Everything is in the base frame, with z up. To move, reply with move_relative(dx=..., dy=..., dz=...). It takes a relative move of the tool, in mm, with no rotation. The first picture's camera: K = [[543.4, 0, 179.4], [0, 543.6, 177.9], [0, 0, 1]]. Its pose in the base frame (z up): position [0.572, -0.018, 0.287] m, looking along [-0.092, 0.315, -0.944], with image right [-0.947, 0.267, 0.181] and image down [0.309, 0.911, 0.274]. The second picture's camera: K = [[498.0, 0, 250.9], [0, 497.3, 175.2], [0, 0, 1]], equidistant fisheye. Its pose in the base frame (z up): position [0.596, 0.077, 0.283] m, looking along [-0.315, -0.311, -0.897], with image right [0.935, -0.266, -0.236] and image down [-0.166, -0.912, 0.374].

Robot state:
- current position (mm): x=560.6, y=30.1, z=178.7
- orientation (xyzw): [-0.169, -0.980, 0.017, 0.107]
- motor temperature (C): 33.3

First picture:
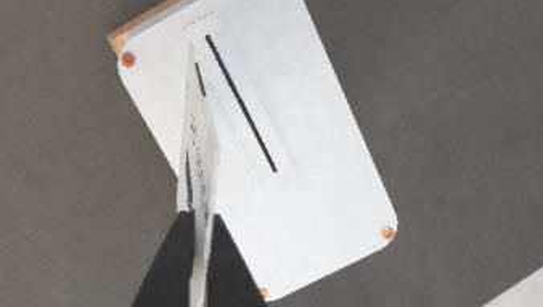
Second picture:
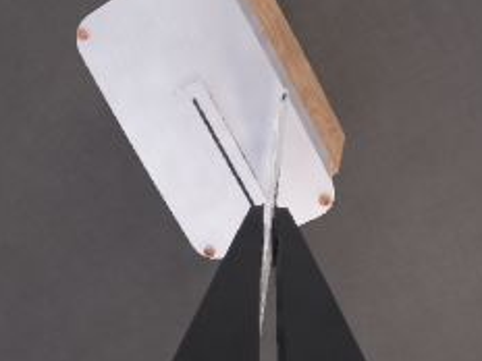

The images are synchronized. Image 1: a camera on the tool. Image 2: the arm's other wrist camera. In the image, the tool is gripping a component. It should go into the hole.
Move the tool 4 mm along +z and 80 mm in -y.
move_relative(dx=0.0, dy=-80.0, dz=4.0)
